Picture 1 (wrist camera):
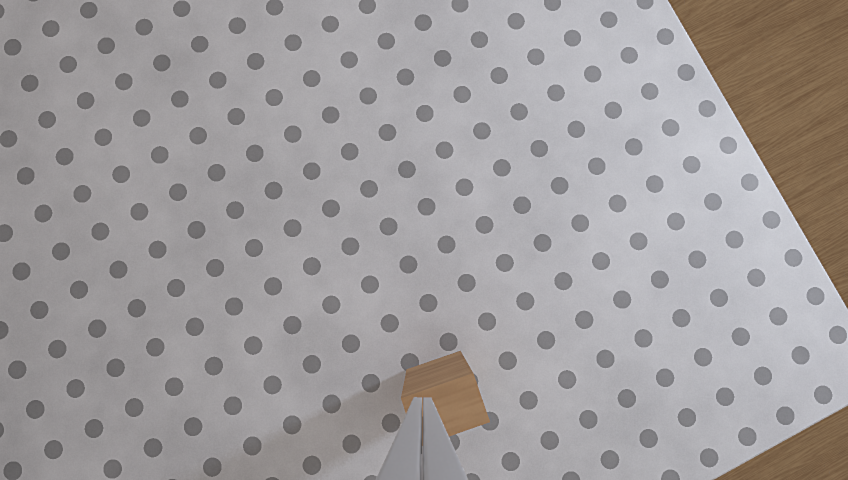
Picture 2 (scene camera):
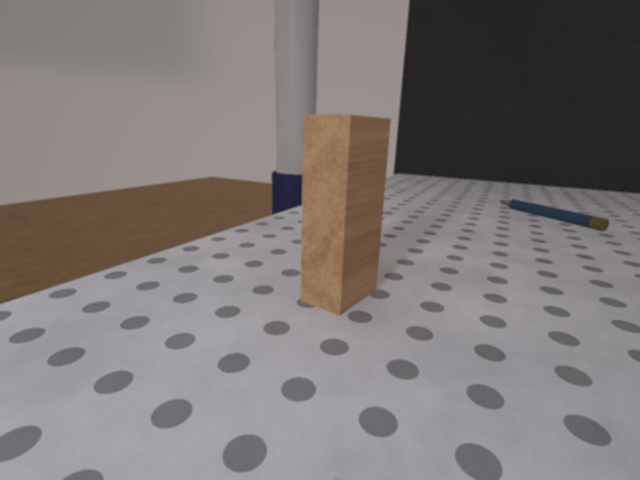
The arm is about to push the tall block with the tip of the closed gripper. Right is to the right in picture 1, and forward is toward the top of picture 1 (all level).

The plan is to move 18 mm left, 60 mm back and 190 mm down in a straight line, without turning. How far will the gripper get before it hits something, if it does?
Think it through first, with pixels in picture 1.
Path of the gripper's tip: (422, 408) to (393, 439)
Height above the table: 271 mm to 81 mm
Nothing is in the way.
Answer: All the way
